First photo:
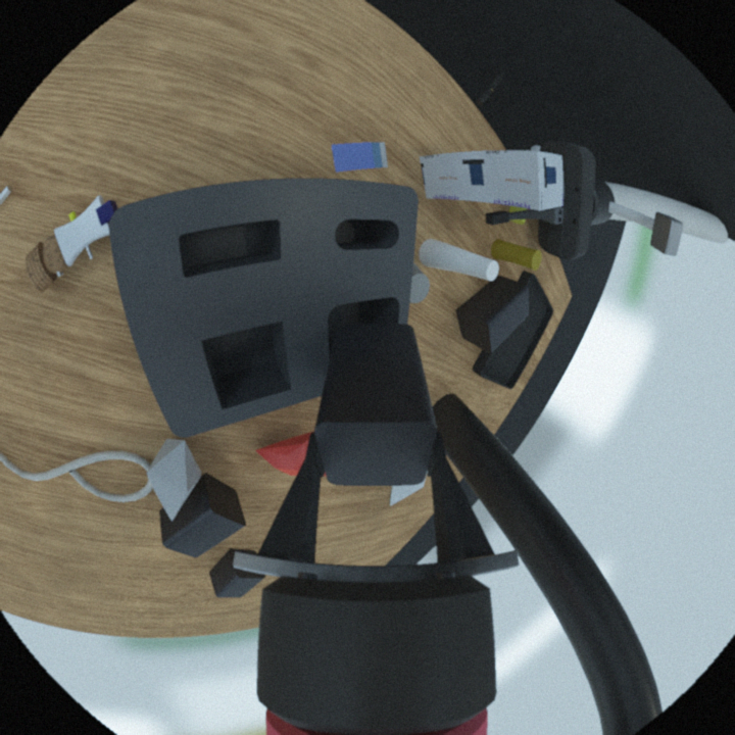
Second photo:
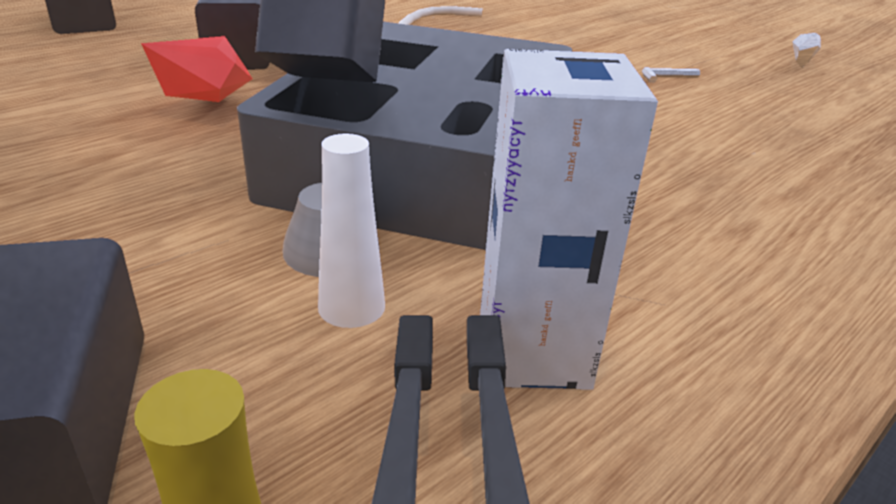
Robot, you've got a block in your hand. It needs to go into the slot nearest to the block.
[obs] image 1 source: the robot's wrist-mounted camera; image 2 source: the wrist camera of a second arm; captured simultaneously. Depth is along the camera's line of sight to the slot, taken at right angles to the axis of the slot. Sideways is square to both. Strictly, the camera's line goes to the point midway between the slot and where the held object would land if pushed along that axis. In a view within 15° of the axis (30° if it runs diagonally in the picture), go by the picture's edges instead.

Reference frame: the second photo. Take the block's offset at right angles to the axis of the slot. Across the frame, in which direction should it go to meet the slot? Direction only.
right
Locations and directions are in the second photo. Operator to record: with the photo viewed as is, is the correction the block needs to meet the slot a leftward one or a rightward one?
Rightward
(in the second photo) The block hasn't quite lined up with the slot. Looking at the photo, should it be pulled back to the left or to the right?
It should be pulled back to the right.
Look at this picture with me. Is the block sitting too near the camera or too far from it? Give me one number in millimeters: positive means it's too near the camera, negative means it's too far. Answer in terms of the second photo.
-2.7 mm
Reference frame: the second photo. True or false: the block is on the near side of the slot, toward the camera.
False
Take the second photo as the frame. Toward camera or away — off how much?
2.7 mm away from the camera.
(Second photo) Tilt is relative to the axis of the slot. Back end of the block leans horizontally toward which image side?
Right
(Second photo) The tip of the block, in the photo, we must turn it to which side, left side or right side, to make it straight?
right
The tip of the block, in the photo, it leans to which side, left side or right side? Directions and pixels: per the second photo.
left
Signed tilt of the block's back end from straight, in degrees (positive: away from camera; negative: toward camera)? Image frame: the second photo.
+31°
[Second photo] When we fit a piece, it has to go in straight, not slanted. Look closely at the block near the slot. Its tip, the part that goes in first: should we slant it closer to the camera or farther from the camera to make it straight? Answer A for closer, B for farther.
B
